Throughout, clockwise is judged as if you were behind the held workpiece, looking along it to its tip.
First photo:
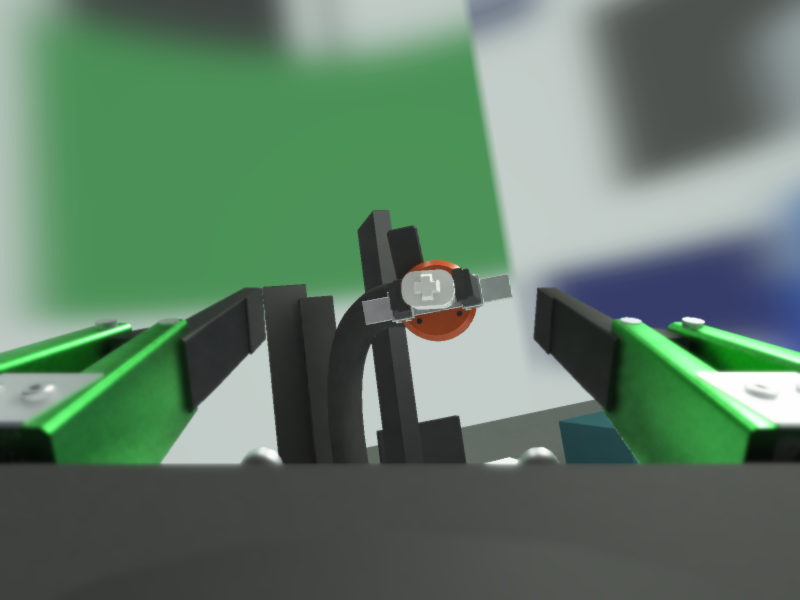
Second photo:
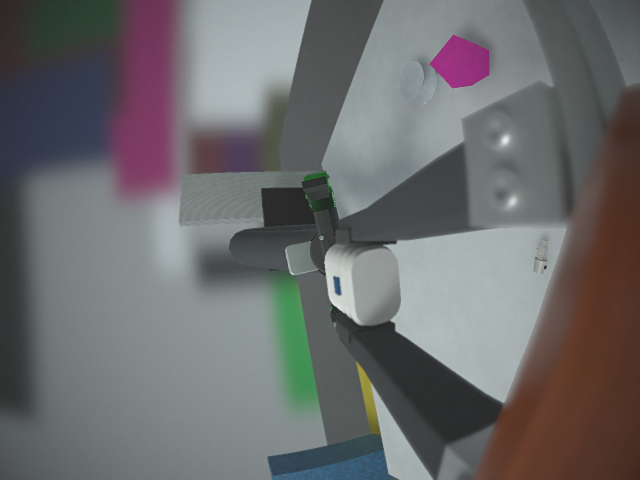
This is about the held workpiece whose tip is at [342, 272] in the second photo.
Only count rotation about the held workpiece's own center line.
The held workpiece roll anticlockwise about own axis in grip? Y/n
yes
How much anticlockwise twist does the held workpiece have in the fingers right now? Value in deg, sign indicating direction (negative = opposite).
8
